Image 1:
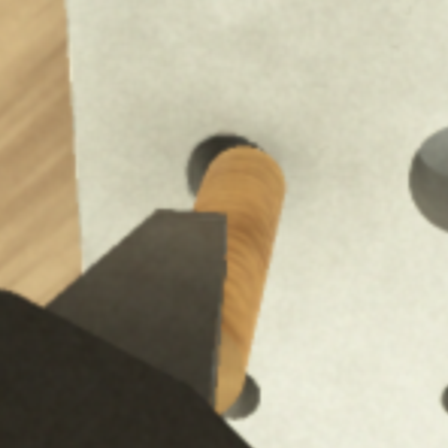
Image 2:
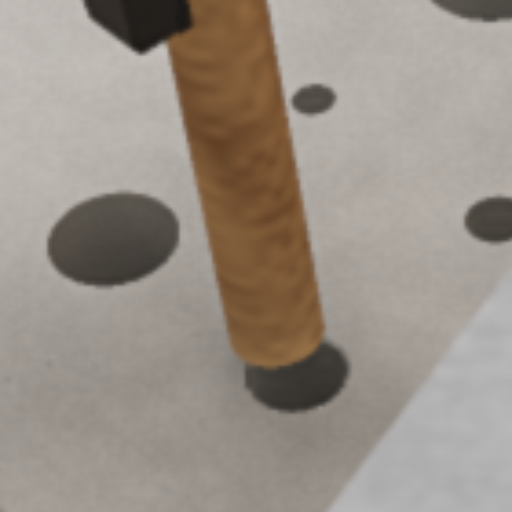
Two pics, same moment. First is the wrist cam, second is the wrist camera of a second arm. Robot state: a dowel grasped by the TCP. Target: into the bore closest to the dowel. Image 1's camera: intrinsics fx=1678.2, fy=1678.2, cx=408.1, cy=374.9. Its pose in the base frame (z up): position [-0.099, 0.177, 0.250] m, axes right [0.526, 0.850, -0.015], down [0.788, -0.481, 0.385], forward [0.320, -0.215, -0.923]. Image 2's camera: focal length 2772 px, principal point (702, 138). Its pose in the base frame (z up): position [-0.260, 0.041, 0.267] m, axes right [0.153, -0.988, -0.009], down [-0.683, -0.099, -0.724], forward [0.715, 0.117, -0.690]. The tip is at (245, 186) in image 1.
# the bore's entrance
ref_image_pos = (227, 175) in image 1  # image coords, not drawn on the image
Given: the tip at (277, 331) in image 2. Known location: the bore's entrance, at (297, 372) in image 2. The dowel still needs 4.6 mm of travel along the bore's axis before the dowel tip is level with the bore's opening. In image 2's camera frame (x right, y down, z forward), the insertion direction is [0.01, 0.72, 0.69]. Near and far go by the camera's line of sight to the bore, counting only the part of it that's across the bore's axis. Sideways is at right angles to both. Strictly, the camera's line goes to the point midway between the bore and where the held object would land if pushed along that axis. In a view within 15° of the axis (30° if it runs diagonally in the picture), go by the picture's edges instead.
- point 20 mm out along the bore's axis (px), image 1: (209, 219)
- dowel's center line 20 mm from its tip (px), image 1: (231, 232)
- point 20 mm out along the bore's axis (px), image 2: (277, 249)
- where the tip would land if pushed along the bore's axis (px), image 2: (281, 358)
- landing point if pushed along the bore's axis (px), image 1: (248, 177)
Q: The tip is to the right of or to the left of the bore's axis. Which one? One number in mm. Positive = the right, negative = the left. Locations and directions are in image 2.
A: -1.5
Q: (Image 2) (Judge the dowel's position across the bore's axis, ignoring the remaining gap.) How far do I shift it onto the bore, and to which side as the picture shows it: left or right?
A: 1.5 mm to the right
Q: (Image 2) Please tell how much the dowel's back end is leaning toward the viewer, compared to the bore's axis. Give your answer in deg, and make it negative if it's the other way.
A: -1
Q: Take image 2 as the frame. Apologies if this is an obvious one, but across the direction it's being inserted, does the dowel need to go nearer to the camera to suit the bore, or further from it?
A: nearer
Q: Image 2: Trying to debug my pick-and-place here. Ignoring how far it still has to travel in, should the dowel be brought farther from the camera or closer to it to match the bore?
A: Closer
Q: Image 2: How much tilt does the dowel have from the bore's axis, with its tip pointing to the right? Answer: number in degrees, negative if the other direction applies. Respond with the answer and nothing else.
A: 1
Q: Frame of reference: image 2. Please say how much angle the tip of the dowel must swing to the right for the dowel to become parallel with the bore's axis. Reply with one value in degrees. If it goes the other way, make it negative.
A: -1
